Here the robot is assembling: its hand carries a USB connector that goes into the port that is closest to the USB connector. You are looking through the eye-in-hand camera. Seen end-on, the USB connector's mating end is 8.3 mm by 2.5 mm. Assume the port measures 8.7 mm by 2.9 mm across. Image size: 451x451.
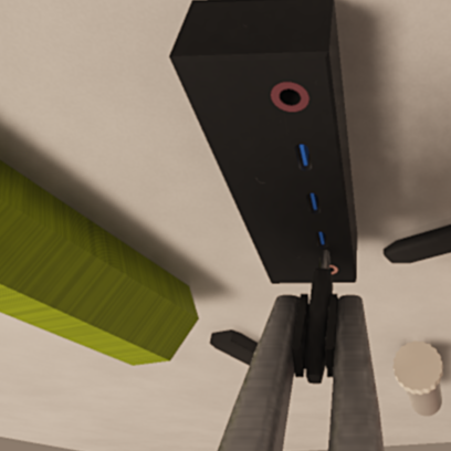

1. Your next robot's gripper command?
Turn the USB connector 3 degrees anticlockwise, as seen from its back end. Move the USB connector 1.4 mm to the left and 5.2 mm toward the viewer. Then push it straight in.
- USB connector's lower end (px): x=325, y=256
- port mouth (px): x=321, y=240
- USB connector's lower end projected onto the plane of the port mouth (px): x=325, y=250
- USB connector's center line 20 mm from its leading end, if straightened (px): x=321, y=321
